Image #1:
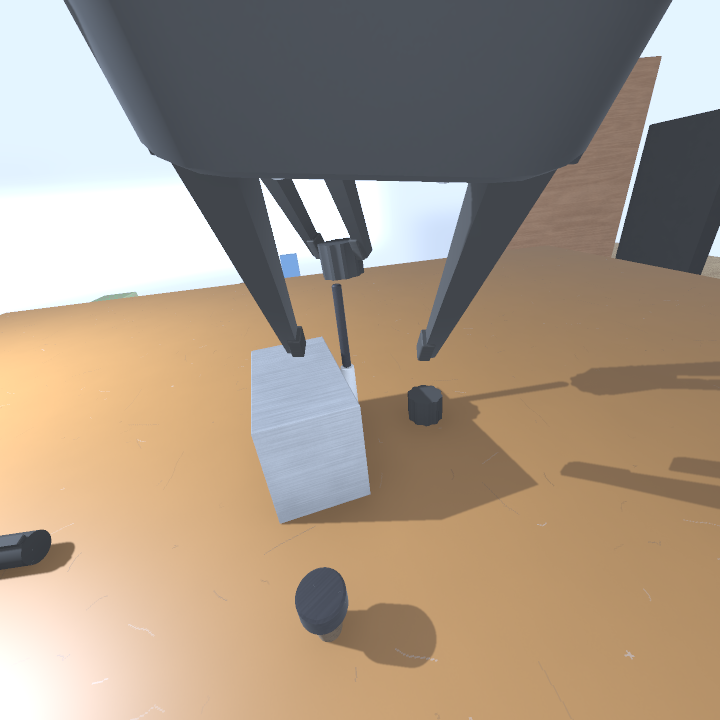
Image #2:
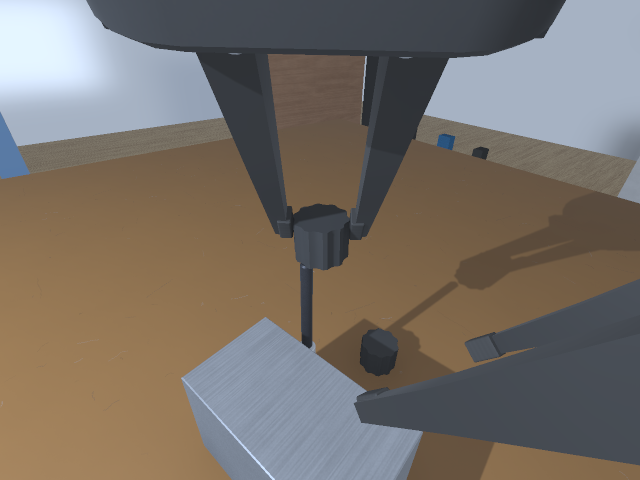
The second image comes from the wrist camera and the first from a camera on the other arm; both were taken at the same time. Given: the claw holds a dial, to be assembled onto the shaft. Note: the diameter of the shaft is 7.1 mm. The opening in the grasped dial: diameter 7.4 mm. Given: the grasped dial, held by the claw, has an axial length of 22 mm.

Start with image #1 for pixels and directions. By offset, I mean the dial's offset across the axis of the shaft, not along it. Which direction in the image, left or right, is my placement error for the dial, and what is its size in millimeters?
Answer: Right, 6.1 mm
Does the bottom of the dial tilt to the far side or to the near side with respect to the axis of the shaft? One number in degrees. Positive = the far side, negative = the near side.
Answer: 1
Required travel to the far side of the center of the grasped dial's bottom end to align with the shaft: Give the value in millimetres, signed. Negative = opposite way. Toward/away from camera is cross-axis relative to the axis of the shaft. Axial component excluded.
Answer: 5.0
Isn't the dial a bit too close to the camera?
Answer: Yes
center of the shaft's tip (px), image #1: [336, 284]
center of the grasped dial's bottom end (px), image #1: [343, 274]
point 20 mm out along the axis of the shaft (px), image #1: [332, 255]
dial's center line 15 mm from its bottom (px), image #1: [340, 252]
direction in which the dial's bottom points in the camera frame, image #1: [0.14, 0.87, 0.47]
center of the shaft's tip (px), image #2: [306, 263]
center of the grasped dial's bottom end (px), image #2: [321, 253]
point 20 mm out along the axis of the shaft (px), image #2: [306, 231]
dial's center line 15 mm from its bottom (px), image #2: [321, 229]
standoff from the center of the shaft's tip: 7.1 mm
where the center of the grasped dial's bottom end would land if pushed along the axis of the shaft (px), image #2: [321, 263]
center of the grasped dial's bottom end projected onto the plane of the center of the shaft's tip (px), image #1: [345, 285]
